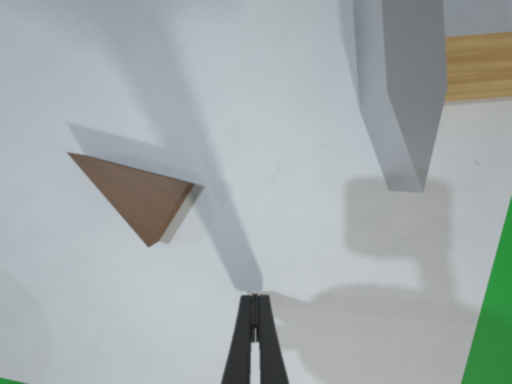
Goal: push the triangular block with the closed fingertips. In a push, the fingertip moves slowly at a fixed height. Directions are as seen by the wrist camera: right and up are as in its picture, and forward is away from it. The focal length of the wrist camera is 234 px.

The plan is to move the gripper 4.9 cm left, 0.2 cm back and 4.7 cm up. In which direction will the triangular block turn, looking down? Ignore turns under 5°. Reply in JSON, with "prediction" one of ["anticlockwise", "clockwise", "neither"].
{"prediction": "neither"}

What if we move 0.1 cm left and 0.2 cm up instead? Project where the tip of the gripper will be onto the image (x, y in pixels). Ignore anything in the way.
[252, 296]

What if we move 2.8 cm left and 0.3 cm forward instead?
[204, 298]
